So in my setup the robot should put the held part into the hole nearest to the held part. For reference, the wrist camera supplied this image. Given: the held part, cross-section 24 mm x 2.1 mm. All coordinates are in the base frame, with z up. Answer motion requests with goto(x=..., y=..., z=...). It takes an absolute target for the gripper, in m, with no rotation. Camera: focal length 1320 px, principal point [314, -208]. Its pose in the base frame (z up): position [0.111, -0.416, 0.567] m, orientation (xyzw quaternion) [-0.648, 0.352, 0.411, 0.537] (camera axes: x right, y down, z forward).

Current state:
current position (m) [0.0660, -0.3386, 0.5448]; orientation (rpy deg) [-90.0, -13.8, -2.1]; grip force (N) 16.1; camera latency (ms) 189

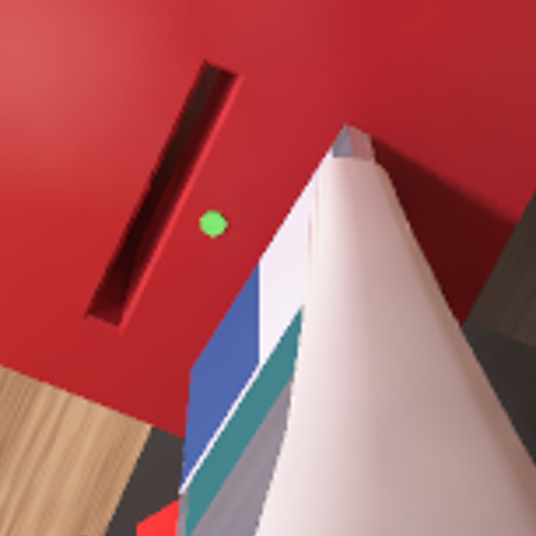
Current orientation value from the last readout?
[-90.0, -13.8, -2.1]
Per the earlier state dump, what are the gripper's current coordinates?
[0.0660, -0.3386, 0.5448]
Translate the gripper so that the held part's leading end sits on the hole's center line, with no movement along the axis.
goto(x=0.0654, y=-0.3386, z=0.5550)
